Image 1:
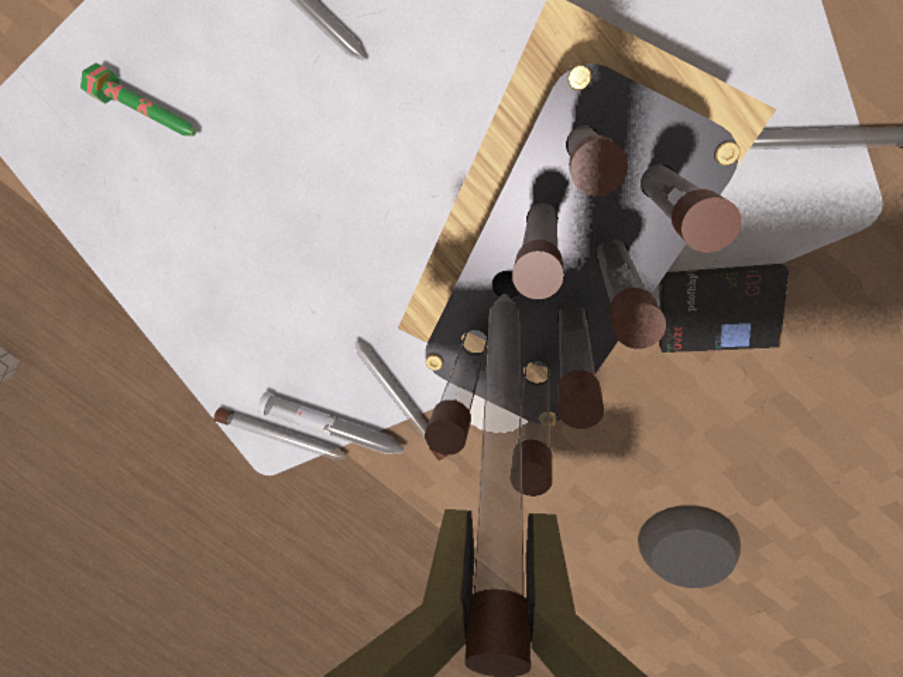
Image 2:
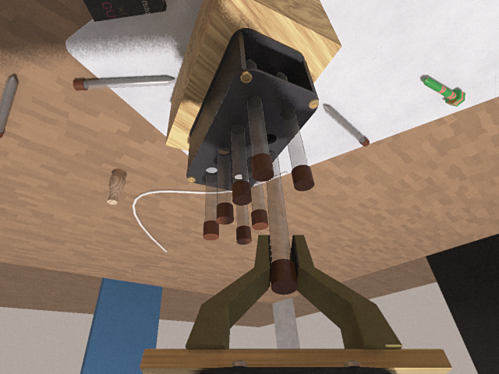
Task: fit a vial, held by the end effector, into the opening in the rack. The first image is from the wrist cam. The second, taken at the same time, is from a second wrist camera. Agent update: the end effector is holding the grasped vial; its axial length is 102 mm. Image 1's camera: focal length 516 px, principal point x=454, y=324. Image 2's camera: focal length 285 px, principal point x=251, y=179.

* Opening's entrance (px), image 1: x=506, y=284
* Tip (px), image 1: x=504, y=296
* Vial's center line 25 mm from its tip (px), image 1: x=503, y=350
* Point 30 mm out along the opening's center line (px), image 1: x=497, y=320
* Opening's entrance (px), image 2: x=269, y=139
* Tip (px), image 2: x=270, y=151
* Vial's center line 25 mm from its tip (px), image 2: x=273, y=173
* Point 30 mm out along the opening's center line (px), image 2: x=274, y=172
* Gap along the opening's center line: 11.5 mm
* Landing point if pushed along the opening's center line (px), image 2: x=269, y=139
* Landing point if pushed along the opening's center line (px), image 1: x=507, y=284
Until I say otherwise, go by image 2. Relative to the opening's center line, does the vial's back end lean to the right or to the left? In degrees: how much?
2° left
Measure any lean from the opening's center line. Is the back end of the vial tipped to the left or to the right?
left
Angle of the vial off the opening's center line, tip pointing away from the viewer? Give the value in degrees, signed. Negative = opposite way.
+16
